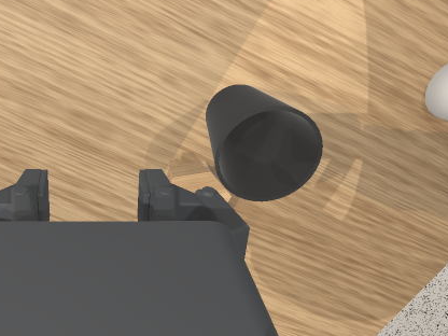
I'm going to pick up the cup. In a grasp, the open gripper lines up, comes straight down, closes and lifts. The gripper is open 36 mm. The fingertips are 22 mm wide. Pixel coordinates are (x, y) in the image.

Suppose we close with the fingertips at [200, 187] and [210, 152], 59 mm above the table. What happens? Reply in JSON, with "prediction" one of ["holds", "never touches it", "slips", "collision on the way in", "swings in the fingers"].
{"prediction": "collision on the way in"}
